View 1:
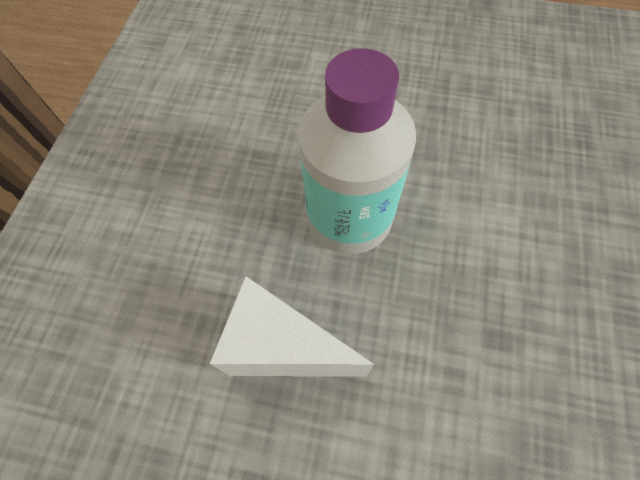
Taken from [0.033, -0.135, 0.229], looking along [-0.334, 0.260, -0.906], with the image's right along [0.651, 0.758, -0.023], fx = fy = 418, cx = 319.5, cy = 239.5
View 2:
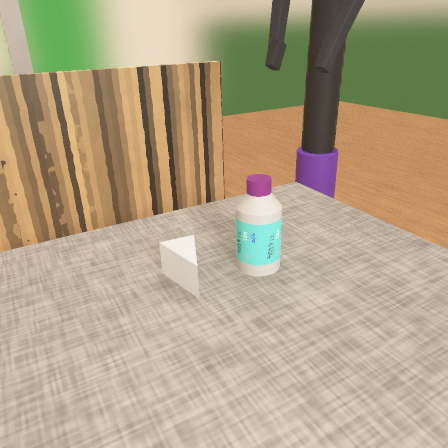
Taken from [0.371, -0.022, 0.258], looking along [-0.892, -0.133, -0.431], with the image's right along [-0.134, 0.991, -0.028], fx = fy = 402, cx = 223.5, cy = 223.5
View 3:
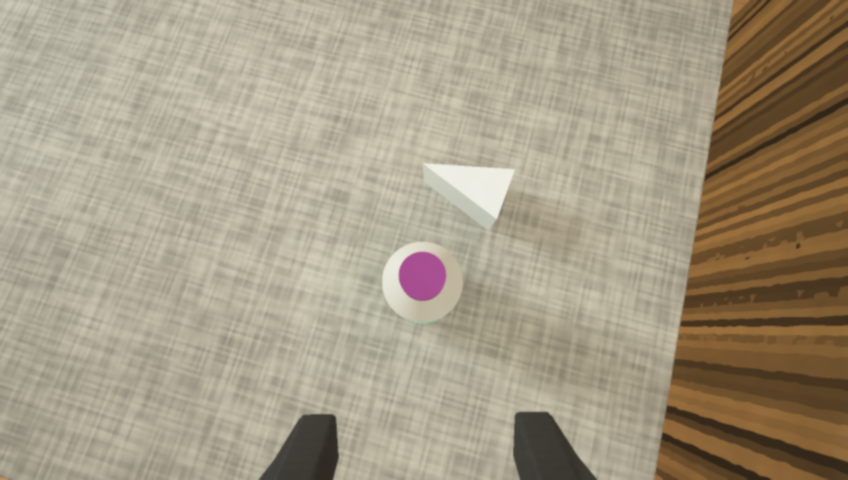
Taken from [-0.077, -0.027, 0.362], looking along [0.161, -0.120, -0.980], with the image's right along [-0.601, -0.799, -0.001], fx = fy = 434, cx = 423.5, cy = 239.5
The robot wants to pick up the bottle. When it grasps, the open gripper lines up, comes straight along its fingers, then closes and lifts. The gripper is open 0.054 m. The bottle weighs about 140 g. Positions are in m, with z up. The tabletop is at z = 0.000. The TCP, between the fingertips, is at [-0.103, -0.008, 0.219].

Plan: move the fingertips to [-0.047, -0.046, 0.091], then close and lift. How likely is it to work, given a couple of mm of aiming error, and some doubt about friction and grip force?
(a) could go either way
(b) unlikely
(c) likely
c
